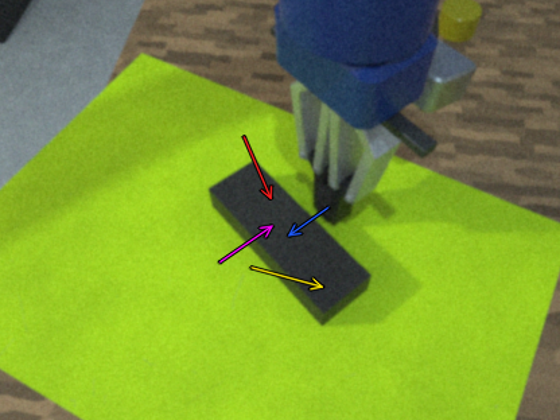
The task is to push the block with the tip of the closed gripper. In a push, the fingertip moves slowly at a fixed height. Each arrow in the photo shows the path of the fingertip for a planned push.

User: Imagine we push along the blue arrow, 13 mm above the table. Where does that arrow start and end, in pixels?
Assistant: From (328, 207) to (289, 235)

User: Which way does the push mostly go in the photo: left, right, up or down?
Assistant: left

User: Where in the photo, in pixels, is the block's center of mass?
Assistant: (286, 238)

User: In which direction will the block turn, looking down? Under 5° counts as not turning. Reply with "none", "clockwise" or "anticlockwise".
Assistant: none
